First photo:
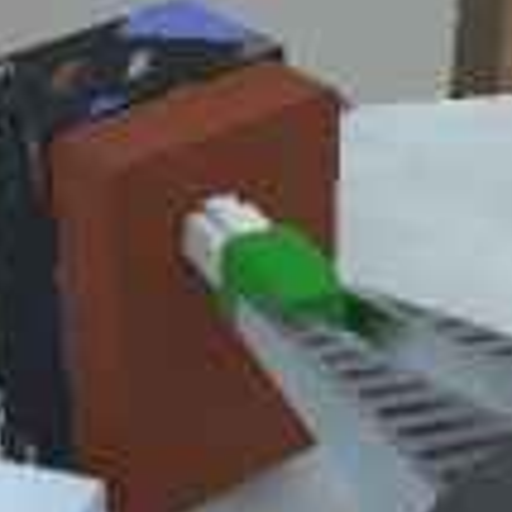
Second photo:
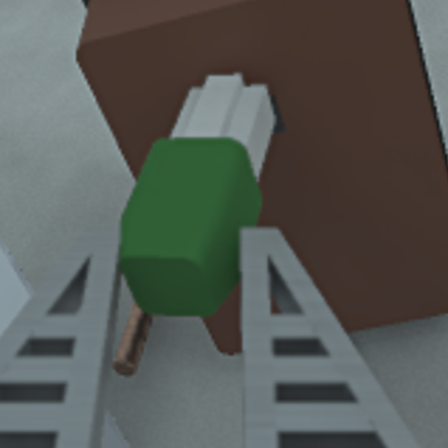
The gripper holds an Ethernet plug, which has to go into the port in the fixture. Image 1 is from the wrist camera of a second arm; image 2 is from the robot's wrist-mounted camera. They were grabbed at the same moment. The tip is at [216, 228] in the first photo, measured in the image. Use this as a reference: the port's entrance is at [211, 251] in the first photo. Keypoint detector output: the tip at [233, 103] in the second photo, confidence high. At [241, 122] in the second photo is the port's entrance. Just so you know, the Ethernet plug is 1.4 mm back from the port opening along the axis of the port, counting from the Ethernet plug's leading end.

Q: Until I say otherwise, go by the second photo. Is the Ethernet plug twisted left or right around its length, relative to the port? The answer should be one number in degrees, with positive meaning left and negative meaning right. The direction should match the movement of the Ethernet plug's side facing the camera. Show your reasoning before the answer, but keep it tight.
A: Across its tip, its midline runs from [197, 104] to [271, 101]
Matched to the port, that would run from [197, 106] to [270, 99]
So it's rolled about 4° right
Answer: -4
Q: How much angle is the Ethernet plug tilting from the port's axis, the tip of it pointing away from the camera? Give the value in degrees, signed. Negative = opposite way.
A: -4
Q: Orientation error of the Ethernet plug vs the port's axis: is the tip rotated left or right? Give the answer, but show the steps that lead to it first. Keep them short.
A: Tip at [233, 103]
30 mm back along its center line: [178, 257]
If it were straight, that would be at [232, 251]
The difference has a component of 54.2 px left
At about 8.17 px/mm, that's 54.2 / 8.17 = 6.6 mm
Its back end leans asin(6.6 / 30) = 13° that way, so its tip points right
Answer: right
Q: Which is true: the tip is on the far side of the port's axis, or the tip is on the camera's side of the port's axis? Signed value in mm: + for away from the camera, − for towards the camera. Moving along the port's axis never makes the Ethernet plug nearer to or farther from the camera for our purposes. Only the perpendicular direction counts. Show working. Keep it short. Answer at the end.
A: The second photo: tip at [233, 103], port at [241, 122]
The first photo: tip at [216, 228], port at [211, 251]
Let g be the gap along the axis, d the offset away from the second photo's camera, and s the offset to the right in the second photo
s ≈ -1.3 mm
In the second photo it looks -2.9 mm out along the axis: 0.62 g + 0.79 d + 0.01 s = -2.9
In the first photo it looks -3.8 mm across the axis (down is positive): 0.9 d - 0.43 s = -3.8
Solving: g = 1.5 mm, d = -4.8 mm
Answer: -4.8
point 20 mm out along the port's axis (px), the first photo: [288, 299]
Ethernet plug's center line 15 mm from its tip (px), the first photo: [256, 268]
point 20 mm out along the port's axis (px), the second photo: [242, 214]
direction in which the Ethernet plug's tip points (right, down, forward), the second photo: [0.23, -0.58, 0.78]
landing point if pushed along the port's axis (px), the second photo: [233, 97]
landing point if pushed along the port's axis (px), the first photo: [211, 224]
